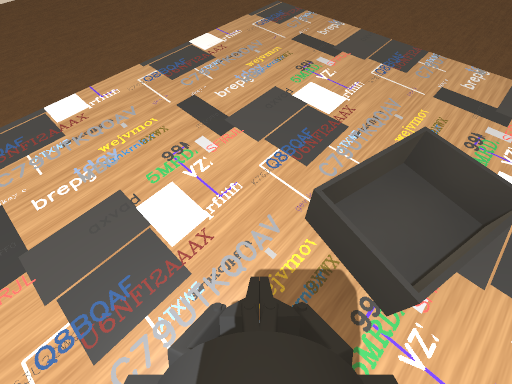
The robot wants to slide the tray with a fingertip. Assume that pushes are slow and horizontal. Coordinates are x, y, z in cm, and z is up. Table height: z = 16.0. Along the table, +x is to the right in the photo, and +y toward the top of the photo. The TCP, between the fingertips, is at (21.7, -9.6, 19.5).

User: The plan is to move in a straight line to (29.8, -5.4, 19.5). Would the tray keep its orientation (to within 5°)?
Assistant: Yes.

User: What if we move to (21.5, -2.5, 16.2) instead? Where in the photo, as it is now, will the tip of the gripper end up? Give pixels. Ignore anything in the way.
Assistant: (255, 212)

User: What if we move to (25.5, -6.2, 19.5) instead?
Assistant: (314, 234)

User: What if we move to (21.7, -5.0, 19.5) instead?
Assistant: (258, 220)

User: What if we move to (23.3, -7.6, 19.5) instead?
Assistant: (282, 256)

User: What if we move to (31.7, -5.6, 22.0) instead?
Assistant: (425, 207)

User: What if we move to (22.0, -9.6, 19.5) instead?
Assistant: (263, 288)
